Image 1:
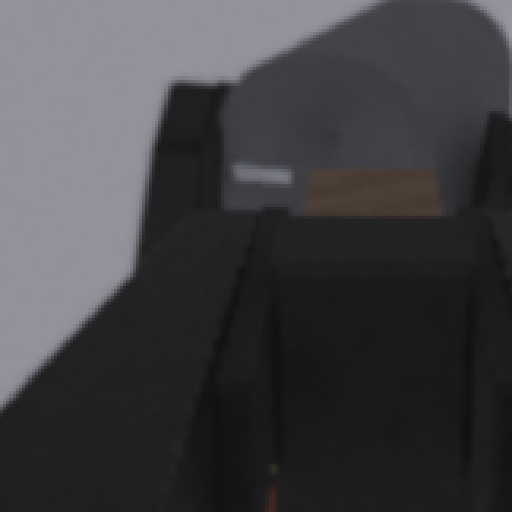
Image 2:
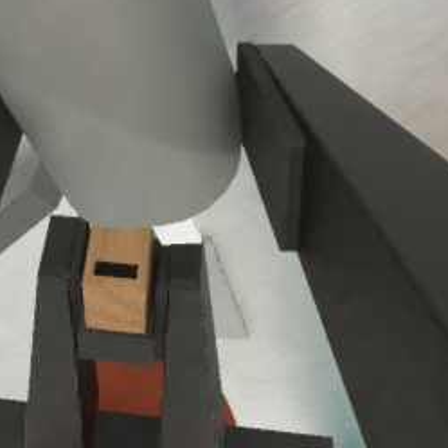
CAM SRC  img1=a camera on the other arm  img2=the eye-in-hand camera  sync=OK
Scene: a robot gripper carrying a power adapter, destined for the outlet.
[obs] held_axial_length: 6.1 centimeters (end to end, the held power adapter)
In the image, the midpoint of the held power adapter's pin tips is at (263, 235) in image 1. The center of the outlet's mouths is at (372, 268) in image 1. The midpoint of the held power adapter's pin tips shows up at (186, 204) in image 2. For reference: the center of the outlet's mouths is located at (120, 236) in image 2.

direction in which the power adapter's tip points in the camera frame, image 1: [-0.32, 0.29, -0.90]
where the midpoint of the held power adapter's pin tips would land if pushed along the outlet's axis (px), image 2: (182, 255)
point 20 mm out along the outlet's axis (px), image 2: (118, 169)
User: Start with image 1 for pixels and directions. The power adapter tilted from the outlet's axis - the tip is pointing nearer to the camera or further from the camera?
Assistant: further
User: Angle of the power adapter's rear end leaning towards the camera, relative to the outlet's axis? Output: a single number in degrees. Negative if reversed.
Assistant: 3
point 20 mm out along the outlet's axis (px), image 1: (372, 199)
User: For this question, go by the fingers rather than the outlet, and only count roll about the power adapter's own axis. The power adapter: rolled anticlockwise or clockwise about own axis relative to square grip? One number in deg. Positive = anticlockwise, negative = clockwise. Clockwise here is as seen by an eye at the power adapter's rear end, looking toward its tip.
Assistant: -9
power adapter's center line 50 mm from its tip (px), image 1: (407, 115)
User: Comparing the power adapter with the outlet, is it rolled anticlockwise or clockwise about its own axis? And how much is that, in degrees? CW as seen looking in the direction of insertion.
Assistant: clockwise, 2 degrees
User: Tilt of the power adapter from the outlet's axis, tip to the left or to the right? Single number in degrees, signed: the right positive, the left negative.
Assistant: -18
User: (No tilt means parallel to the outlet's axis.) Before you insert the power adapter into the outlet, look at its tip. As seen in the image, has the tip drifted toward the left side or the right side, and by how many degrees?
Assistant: The left side, 18 degrees
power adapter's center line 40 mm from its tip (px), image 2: (100, 22)
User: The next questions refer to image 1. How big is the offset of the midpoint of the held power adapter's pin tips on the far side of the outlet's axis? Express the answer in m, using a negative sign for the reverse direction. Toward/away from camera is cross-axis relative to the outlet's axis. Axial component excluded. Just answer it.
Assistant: 0.004
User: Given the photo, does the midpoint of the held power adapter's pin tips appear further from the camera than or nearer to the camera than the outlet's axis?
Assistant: further
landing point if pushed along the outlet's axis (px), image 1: (249, 294)
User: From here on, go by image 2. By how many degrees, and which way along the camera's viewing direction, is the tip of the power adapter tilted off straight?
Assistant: 2° toward the camera
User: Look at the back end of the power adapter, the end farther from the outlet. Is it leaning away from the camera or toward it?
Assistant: Away
